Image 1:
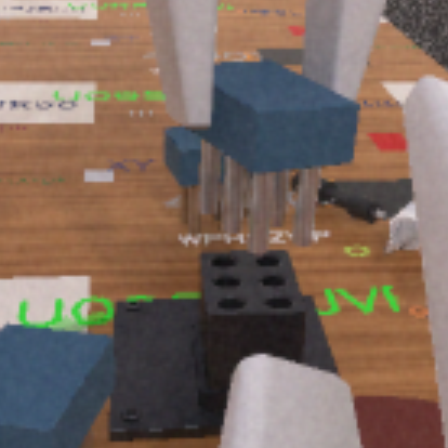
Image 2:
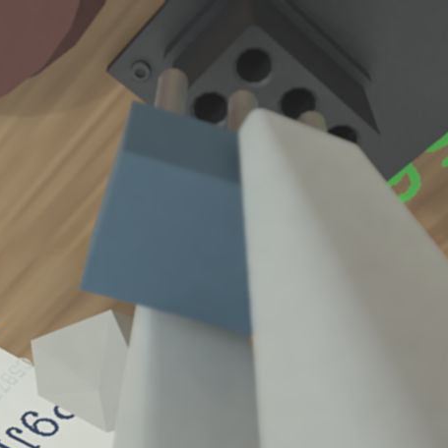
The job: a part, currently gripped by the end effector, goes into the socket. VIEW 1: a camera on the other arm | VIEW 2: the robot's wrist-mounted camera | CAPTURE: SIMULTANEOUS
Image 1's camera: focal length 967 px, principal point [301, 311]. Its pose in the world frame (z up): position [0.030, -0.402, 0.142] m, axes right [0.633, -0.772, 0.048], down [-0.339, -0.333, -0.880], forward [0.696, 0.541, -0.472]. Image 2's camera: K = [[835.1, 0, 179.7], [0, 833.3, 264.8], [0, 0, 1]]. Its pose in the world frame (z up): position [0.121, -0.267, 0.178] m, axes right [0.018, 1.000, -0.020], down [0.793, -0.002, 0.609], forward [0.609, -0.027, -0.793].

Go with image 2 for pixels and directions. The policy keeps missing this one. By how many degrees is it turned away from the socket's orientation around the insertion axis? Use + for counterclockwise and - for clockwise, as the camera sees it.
24°
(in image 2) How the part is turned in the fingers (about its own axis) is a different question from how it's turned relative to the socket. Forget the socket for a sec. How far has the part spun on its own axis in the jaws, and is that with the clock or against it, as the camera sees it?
9 degrees against the clock
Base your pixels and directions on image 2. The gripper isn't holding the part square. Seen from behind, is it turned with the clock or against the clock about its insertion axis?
It's turned against the clock.
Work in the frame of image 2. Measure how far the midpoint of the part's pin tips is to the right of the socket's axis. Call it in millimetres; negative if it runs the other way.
-8
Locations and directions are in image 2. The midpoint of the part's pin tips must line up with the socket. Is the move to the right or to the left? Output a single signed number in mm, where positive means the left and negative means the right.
-8
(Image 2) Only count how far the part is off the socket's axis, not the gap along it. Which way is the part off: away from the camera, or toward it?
toward
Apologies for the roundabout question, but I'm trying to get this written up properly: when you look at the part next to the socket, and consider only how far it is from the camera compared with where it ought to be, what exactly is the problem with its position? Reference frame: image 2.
It's too close to the camera
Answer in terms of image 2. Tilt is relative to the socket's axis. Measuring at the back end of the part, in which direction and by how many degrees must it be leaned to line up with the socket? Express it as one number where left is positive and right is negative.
-2°
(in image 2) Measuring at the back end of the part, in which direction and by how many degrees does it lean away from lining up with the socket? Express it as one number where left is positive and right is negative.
+2°
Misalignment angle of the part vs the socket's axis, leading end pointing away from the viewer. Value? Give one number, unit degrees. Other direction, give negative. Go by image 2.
-2
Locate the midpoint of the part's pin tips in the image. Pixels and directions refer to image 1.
[253, 226]
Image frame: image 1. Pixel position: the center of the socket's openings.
[250, 280]
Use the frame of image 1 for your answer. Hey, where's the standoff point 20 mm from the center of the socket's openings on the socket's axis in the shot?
[252, 208]
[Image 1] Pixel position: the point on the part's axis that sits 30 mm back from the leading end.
[264, 102]
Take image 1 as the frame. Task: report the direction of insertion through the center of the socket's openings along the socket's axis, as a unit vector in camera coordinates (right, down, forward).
[-0.05, 0.88, 0.47]
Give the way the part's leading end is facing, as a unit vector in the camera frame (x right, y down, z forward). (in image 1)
[-0.10, 0.88, 0.46]
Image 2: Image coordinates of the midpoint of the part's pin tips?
[230, 132]
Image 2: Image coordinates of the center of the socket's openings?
[276, 127]
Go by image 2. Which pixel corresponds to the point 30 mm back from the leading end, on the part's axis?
[228, 242]
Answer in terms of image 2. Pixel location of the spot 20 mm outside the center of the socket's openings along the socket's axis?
[284, 180]
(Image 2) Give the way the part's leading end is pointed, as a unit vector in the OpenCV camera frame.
[0.06, -0.64, 0.76]
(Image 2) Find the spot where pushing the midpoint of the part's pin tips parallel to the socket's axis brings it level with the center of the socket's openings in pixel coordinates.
[227, 78]
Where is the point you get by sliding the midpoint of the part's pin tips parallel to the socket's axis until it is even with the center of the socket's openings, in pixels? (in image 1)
[251, 305]
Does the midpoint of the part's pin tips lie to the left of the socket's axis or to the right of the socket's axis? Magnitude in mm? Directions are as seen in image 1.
right, 1 mm
